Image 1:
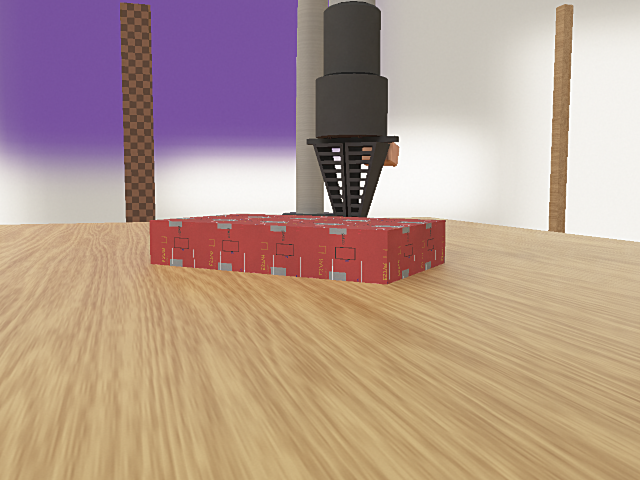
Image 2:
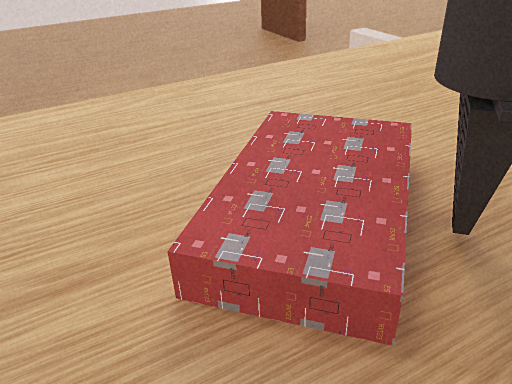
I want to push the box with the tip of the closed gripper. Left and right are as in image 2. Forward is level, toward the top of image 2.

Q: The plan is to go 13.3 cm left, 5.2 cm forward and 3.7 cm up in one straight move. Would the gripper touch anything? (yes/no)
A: yes
